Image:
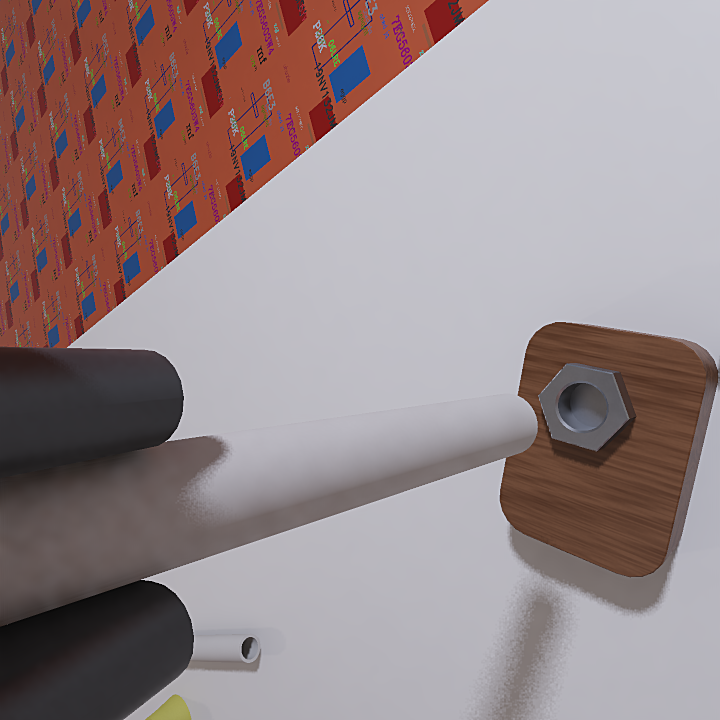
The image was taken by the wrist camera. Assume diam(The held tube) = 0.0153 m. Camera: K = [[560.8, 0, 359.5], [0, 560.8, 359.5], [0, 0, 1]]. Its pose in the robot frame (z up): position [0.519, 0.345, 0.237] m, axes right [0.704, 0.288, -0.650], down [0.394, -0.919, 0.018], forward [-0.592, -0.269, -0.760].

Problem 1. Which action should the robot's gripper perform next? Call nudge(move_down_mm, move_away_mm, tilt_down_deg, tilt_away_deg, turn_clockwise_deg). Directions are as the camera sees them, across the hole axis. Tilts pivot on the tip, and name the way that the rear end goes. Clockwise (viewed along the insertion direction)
nudge(0.0, 0.0, 0, 0, 0)
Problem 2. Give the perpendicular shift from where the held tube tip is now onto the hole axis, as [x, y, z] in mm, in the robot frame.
[0.0, 0.0, 0.0]
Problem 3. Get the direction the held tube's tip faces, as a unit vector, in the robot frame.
[0.00, 0.00, -1.00]
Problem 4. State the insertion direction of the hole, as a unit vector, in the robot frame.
[0.00, 0.00, -1.00]
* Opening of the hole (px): (580, 406)
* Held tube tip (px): (508, 423)
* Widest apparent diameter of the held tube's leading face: 62 px
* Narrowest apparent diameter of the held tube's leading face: 55 px
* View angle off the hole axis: 20 degrees
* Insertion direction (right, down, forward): [0.65, -0.02, 0.76]
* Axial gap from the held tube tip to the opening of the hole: 52 mm
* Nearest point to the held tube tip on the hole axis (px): (508, 423)
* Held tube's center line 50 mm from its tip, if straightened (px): (386, 452)
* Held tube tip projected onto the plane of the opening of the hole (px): (580, 406)
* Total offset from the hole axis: 0 mm
